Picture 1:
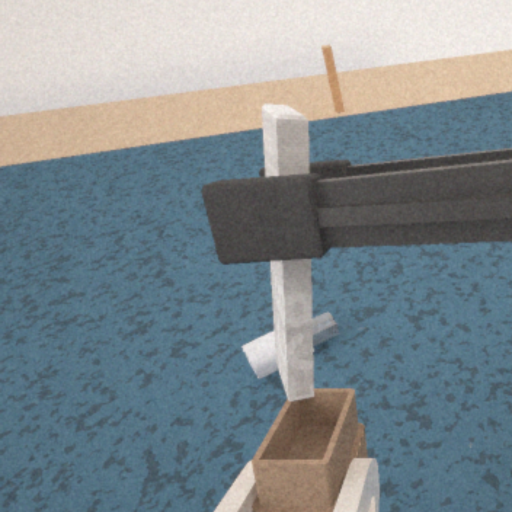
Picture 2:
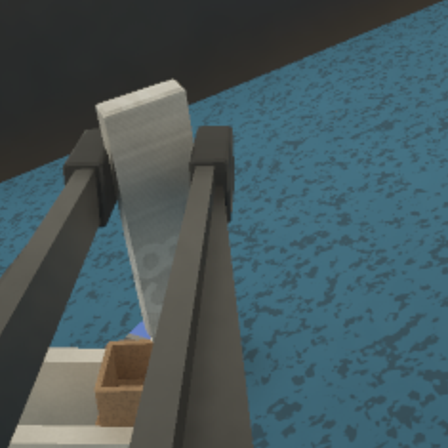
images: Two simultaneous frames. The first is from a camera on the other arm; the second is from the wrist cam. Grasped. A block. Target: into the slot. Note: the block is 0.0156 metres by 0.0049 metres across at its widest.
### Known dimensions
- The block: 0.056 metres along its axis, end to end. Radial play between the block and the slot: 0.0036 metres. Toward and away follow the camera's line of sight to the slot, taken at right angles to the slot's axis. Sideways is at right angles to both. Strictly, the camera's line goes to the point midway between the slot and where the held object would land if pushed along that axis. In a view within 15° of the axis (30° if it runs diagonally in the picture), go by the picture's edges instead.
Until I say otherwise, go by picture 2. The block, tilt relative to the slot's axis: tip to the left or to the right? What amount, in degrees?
4° right
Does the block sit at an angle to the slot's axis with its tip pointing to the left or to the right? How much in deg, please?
4° right
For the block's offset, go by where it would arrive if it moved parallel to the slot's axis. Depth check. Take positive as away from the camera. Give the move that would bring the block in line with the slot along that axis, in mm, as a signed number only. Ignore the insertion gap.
-2.8
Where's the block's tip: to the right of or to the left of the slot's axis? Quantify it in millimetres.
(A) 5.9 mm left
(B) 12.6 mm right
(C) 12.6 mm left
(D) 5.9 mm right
D
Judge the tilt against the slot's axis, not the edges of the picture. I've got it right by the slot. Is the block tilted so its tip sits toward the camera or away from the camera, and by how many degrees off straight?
Tip away from the camera, 6°
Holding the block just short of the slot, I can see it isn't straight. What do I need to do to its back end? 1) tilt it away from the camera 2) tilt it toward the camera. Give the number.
1
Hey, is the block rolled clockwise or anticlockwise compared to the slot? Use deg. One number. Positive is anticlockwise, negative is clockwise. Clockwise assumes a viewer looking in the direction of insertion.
28
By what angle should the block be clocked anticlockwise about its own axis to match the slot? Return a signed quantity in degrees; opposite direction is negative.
-28
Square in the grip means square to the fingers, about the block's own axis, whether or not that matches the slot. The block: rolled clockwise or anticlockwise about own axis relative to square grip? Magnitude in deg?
29° anticlockwise
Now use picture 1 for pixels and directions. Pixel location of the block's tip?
[294, 380]
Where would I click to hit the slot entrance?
[308, 422]
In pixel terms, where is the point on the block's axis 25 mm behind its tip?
[289, 273]
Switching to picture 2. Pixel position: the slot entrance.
[160, 363]
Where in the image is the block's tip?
[183, 322]
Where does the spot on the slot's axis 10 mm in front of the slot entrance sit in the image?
[155, 324]
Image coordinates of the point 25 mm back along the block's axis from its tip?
[165, 228]
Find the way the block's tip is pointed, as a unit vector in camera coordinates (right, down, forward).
[0.10, 0.90, 0.42]
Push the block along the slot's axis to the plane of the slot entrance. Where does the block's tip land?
[186, 348]
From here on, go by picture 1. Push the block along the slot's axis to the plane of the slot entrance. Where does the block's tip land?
[298, 407]
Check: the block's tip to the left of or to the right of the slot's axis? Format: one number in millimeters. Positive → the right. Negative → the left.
-1.7
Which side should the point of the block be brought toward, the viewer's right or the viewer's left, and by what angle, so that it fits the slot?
The viewer's right, 5°
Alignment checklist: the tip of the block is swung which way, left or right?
left
